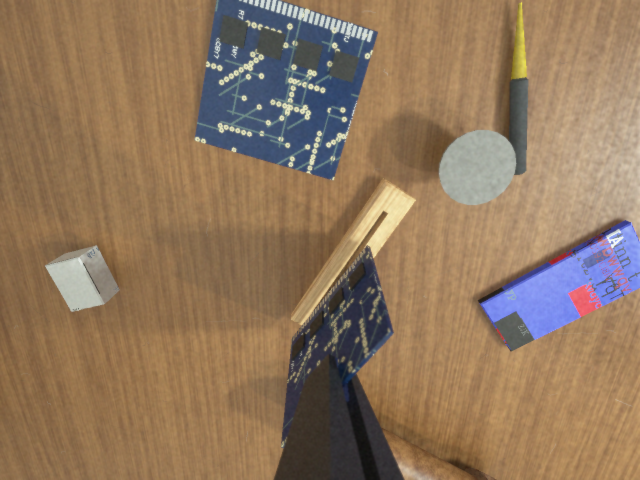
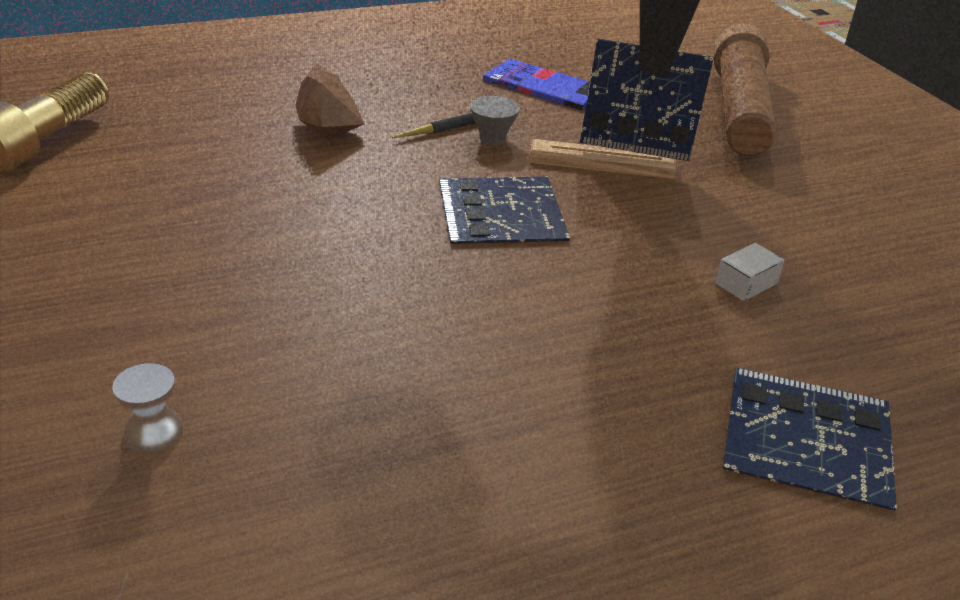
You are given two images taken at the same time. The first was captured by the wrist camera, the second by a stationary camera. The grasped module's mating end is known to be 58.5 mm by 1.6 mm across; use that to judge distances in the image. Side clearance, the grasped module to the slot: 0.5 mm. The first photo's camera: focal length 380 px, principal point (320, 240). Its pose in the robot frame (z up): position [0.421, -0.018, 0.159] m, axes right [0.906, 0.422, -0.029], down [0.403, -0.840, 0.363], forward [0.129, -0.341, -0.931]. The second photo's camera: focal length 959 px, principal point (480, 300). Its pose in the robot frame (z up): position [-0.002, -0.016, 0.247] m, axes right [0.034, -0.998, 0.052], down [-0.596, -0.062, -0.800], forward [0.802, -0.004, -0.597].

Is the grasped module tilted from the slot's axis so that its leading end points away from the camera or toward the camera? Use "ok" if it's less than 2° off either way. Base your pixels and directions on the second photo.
Toward
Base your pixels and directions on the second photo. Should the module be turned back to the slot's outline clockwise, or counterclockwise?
counterclockwise
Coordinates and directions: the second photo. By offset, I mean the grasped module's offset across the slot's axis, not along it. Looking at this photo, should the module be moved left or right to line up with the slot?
It should be moved left.
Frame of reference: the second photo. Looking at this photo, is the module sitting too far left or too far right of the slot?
It's sitting too far right.
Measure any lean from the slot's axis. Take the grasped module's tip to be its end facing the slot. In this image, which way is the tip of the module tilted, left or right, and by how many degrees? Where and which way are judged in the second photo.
Left, 2 degrees
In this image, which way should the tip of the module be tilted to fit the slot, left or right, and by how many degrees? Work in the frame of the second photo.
Right, 2 degrees
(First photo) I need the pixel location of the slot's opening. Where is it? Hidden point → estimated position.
(346, 267)
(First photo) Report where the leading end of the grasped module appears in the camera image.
(328, 294)
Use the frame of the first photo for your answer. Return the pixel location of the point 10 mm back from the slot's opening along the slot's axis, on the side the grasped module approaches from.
(347, 277)
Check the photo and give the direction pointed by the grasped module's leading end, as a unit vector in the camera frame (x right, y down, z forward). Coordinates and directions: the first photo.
[0.00, -0.42, 0.91]
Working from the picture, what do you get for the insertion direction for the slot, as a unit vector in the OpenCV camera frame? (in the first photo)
[0.03, -0.36, 0.93]
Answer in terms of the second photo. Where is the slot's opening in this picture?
(606, 152)
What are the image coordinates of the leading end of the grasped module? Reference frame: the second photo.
(634, 151)
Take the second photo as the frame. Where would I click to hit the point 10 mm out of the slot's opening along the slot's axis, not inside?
(608, 135)
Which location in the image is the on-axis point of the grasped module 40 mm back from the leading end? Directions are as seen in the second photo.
(648, 79)
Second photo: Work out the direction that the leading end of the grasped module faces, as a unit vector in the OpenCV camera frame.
[-0.10, 0.83, 0.55]
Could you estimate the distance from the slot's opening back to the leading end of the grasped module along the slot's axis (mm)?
2.7 mm
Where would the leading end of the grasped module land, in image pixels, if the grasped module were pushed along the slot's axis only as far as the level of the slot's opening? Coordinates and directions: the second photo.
(633, 156)
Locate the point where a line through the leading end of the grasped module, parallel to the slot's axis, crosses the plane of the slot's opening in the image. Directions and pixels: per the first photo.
(328, 291)
